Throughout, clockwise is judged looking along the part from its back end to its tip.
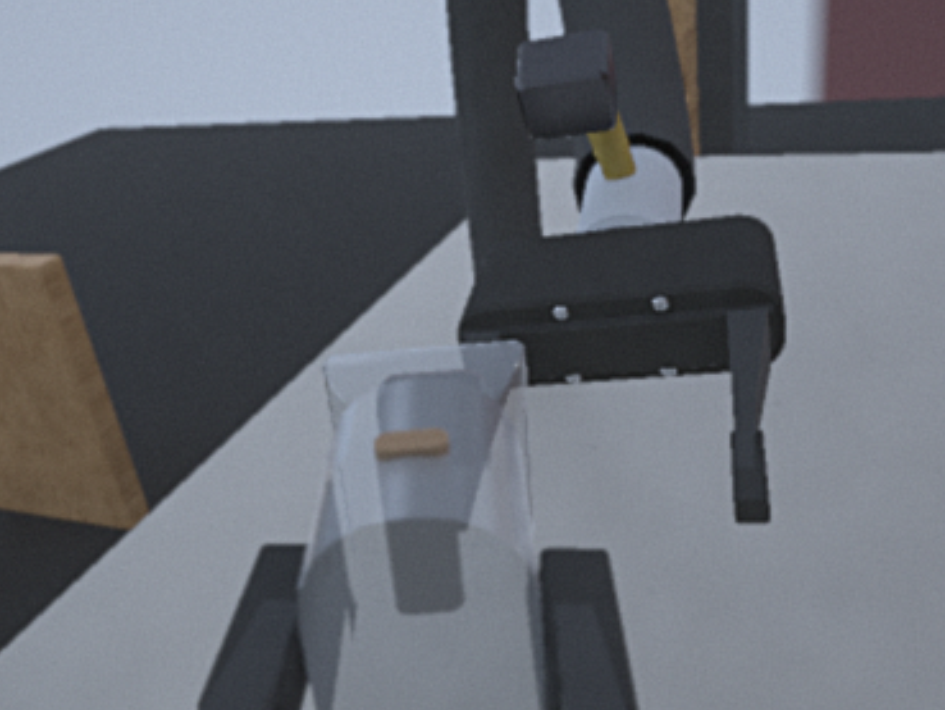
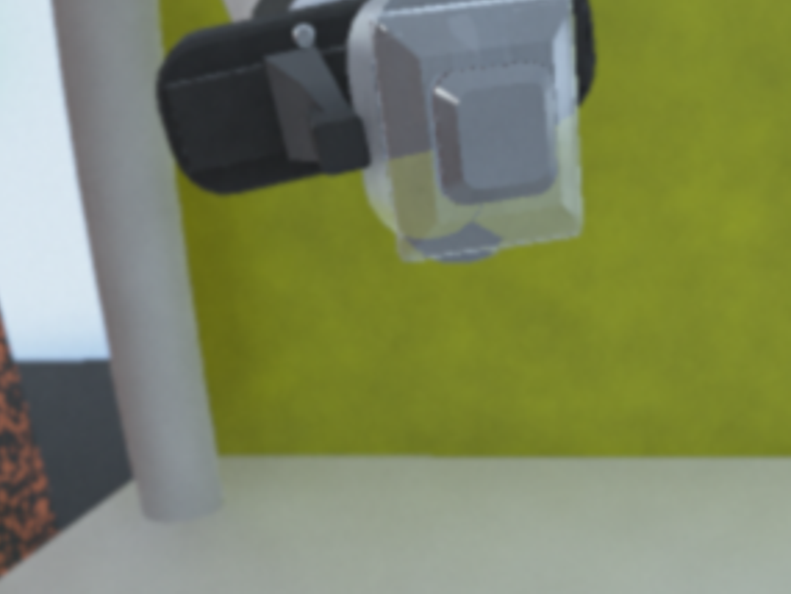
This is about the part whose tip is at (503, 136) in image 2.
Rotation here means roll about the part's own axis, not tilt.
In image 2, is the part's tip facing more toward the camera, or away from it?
toward
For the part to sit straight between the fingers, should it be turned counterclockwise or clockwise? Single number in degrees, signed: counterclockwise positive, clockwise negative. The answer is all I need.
-5
